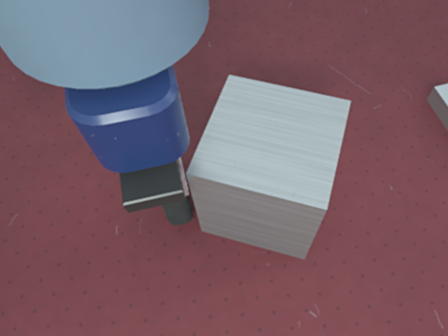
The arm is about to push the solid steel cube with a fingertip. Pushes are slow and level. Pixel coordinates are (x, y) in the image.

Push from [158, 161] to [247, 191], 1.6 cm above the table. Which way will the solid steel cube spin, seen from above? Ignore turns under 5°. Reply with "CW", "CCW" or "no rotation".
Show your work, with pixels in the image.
In the image, it goes mostly right.
The center of mass is at [268, 172]. Projected to the push's height, it's at [267, 186].
The push's line passes below the center of mass.
Pushing right, below the center of mass, turns it counterclockwise.
Answer: CCW
